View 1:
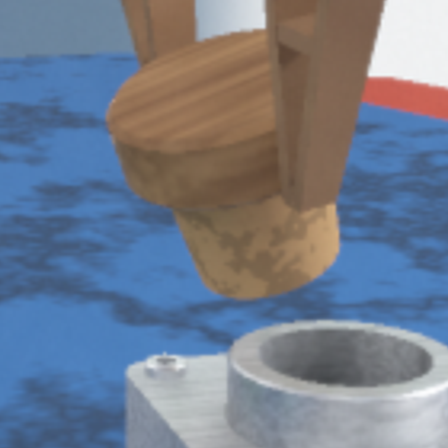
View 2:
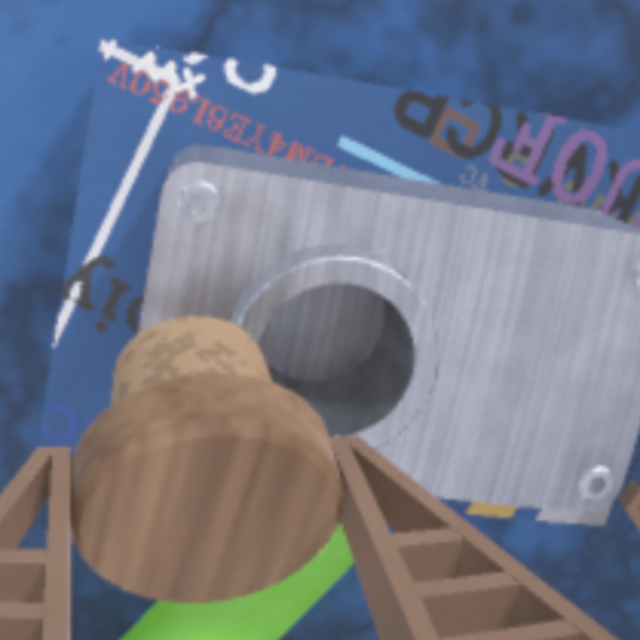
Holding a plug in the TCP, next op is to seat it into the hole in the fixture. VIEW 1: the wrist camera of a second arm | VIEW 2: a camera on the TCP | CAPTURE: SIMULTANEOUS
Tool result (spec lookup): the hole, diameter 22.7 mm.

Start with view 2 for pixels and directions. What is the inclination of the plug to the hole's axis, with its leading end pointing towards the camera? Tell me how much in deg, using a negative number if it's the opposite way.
23
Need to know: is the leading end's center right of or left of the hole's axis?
Left
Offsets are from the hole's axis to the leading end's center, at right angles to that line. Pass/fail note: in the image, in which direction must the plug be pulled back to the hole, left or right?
Right
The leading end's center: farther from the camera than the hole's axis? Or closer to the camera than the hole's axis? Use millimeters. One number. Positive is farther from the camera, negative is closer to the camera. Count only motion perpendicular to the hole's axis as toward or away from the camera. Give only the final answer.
-4.4
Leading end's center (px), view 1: (269, 256)
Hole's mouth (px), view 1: (345, 355)
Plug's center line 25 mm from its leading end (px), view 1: (224, 91)
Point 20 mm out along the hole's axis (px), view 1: (355, 201)
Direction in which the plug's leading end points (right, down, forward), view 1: [0.22, 0.75, 0.62]
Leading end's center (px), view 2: (189, 376)
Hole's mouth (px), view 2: (335, 362)
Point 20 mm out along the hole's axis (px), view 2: (355, 411)
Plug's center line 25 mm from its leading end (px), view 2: (208, 517)
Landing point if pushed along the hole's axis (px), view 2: (190, 358)
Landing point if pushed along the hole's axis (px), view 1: (266, 311)
